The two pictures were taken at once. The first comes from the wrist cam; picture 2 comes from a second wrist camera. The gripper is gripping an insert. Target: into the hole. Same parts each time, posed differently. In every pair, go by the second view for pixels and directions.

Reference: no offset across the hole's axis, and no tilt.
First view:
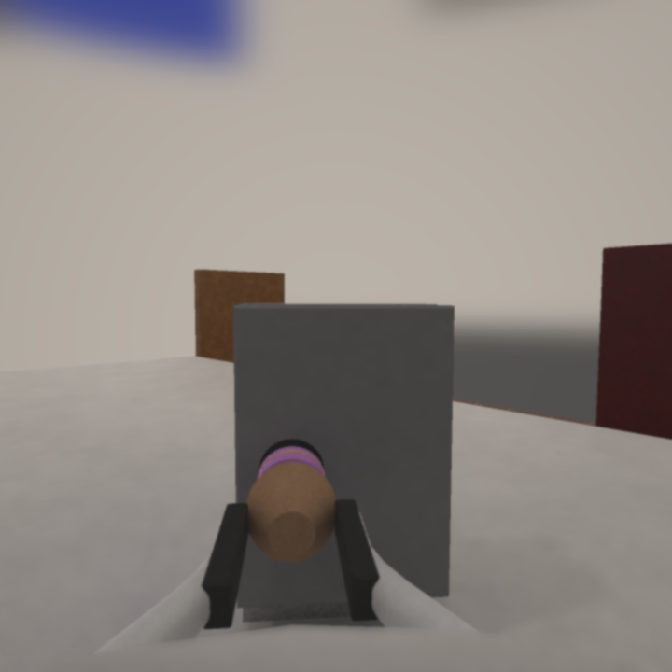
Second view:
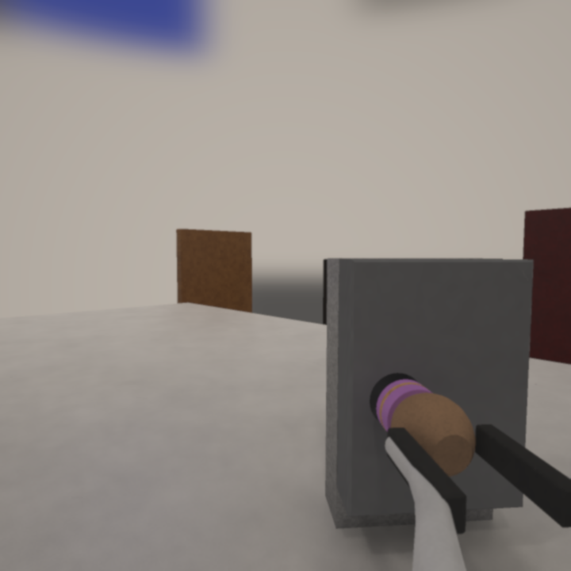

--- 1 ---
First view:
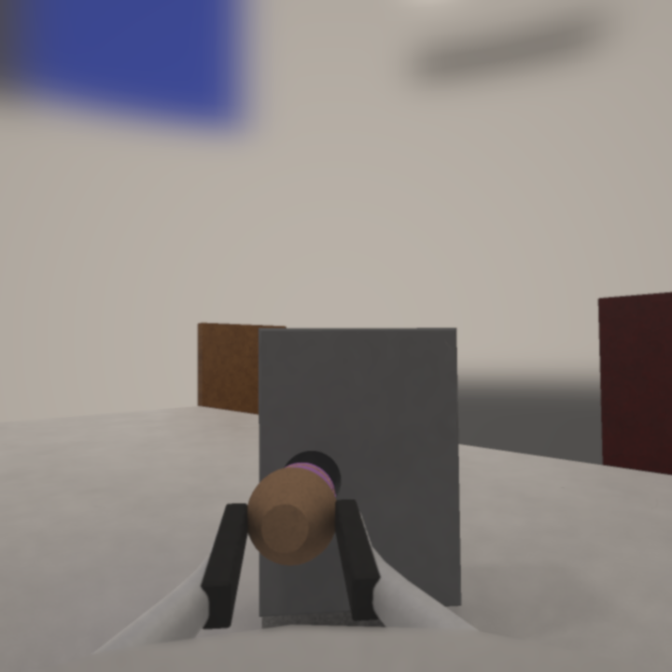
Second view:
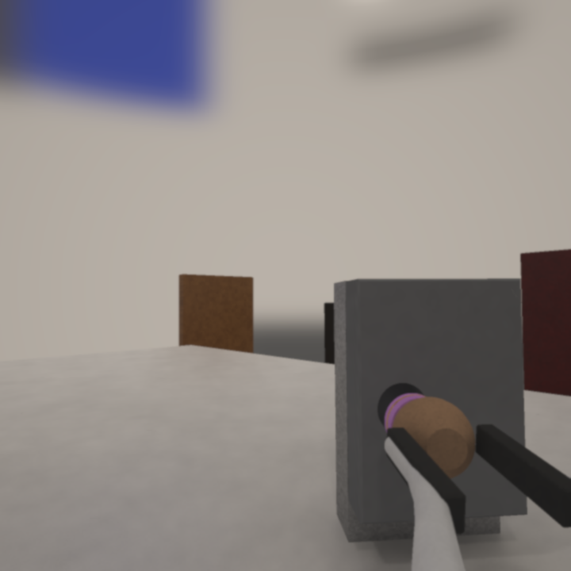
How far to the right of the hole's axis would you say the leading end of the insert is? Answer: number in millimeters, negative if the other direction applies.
-3
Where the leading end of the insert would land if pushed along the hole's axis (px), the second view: (395, 409)
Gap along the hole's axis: 14 mm

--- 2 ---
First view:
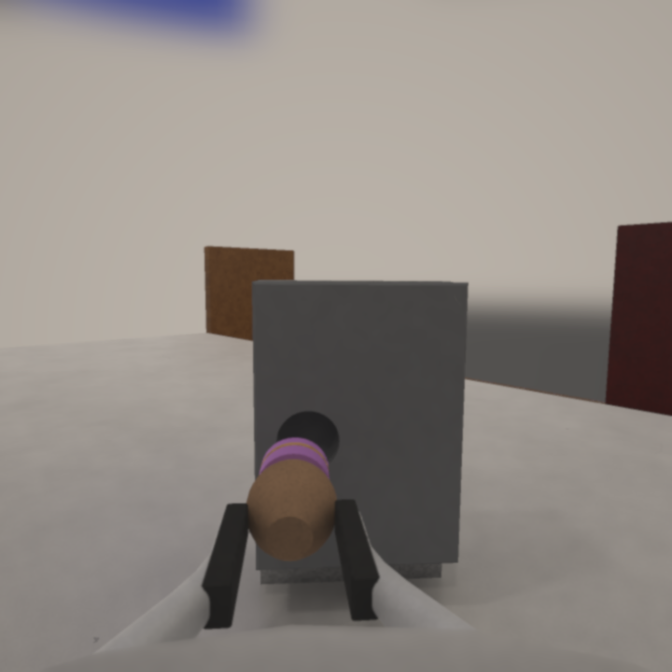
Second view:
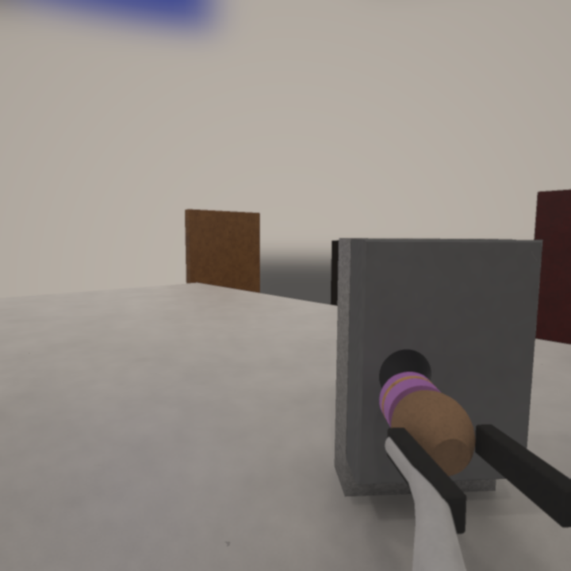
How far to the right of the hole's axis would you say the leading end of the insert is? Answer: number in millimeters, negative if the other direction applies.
-4
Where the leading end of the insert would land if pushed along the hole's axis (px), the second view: (394, 384)
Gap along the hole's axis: 8 mm

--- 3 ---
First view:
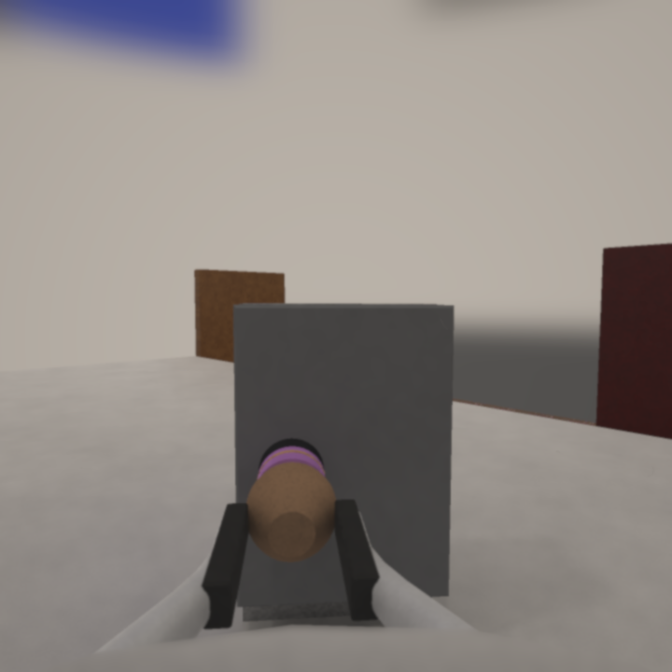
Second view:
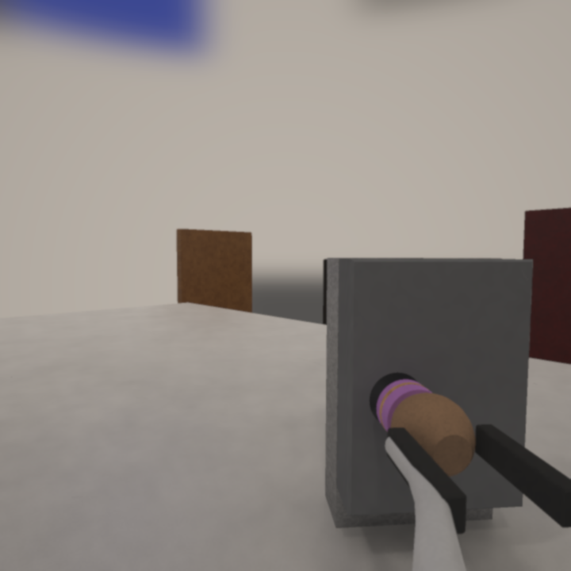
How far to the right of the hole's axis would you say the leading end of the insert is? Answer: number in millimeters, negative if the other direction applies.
0
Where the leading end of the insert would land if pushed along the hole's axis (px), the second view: (396, 400)
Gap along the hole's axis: 2 mm

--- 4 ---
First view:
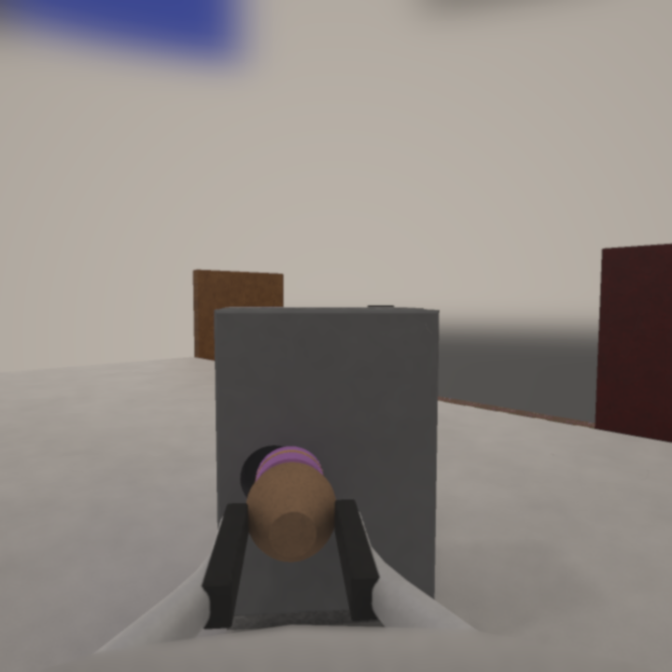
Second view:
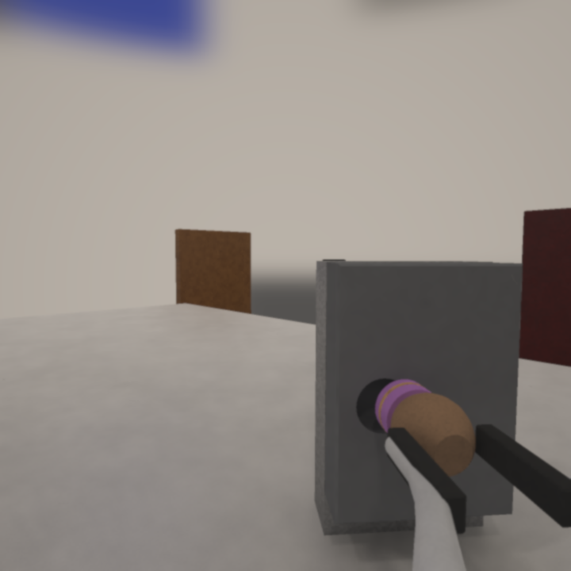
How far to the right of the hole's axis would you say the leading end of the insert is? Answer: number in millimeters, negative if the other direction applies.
5
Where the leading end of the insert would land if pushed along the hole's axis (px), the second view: (397, 401)
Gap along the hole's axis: 0 mm

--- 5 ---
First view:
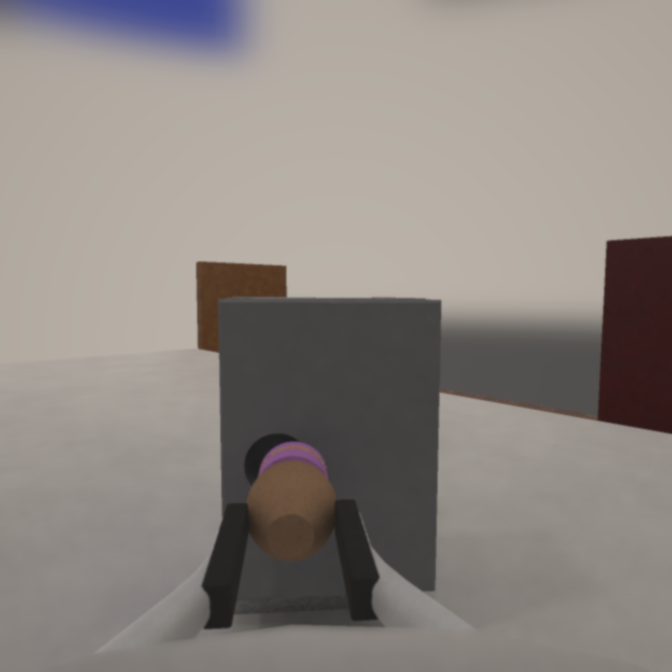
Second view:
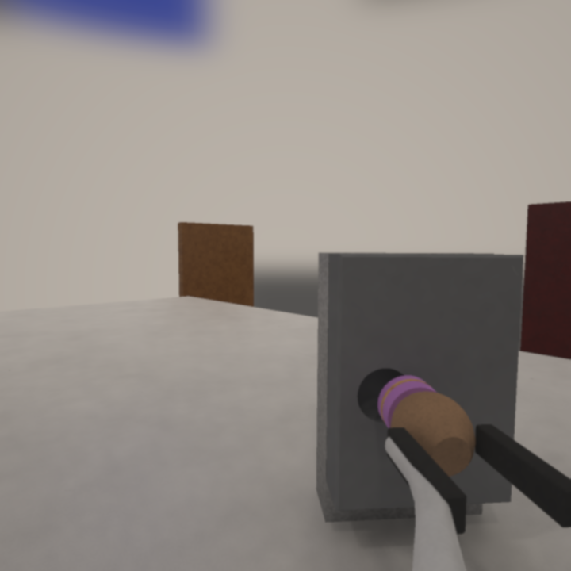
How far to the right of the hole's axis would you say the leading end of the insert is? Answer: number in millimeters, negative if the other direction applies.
5
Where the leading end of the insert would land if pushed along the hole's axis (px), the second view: (398, 394)
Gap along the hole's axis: 2 mm
